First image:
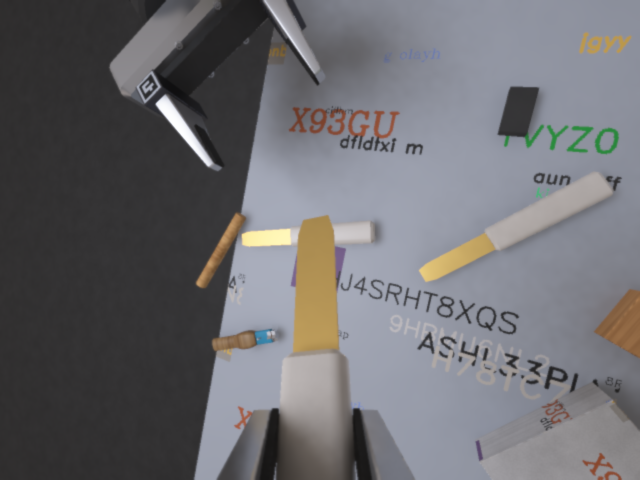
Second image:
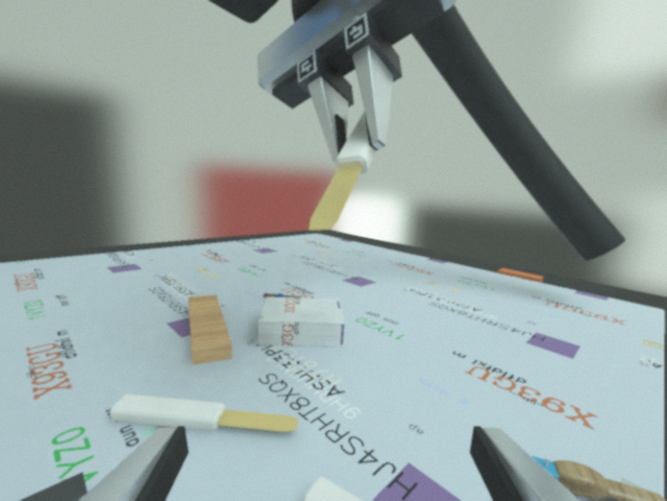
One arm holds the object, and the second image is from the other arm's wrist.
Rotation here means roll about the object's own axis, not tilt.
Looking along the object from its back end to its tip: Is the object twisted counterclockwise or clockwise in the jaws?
Counterclockwise
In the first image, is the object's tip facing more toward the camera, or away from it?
Away
